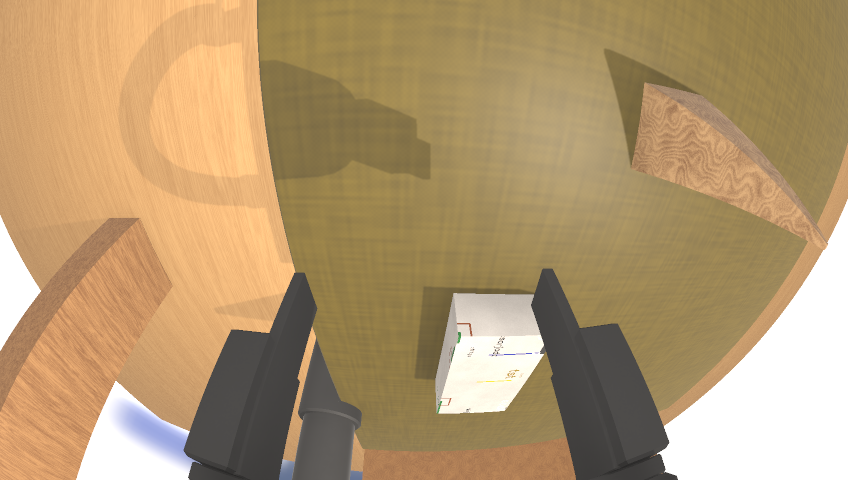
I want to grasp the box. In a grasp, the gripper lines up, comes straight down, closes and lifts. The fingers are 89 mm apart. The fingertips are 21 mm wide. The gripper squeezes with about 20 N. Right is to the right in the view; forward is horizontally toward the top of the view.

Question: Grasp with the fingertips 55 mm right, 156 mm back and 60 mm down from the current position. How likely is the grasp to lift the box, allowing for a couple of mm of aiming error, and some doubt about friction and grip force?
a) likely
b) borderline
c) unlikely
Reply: a
